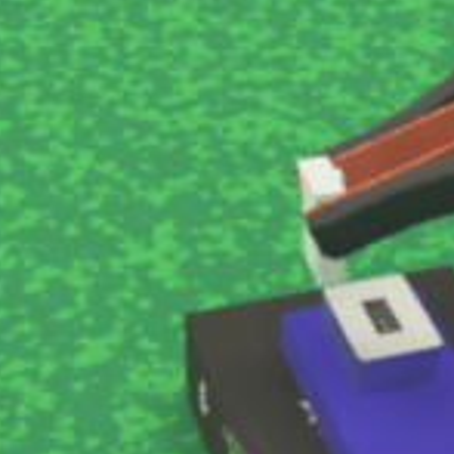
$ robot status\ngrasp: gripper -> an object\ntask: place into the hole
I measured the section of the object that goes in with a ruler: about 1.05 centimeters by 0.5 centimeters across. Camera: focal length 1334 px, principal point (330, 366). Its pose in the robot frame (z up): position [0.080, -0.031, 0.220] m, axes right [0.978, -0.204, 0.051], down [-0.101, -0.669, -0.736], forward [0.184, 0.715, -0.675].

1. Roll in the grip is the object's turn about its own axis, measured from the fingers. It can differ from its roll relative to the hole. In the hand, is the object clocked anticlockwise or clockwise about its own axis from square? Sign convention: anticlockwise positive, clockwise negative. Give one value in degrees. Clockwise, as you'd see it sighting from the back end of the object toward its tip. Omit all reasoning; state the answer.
7
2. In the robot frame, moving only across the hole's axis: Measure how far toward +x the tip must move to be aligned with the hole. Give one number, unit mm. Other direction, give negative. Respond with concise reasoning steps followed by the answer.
Move to the right ≈ 12.1 mm, along [0.96, -0.27, 0.00]
Move away from the viewer ≈ 0.1 mm, along [0.27, 0.96, 0.00]
x: 12.1 × 0.96 + 0.1 × 0.27 = 11.6 mm
Final answer: 11.6
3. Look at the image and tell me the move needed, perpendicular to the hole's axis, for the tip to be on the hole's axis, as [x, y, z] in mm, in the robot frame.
[11.7, -3.1, 0.0]
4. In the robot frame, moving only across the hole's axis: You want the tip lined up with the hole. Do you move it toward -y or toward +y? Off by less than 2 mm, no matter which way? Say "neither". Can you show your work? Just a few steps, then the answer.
Move to the right ≈ 12.1 mm, along [0.96, -0.27, 0.00]
Move away from the viewer ≈ 0.1 mm, along [0.27, 0.96, 0.00]
y: 12.1 × -0.27 + 0.1 × 0.96 = -3.2 mm
Final answer: -y
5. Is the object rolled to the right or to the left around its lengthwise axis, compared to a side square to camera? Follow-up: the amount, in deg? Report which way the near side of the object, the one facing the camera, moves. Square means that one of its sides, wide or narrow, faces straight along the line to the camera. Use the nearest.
14° right
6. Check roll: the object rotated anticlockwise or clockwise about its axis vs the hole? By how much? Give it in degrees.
3° clockwise
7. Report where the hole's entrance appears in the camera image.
(381, 315)
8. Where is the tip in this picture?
(324, 269)
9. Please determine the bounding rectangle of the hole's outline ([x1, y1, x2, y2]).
[359, 296, 404, 335]
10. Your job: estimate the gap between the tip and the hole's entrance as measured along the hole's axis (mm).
10.8
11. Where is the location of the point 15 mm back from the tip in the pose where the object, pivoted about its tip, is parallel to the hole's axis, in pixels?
(328, 207)
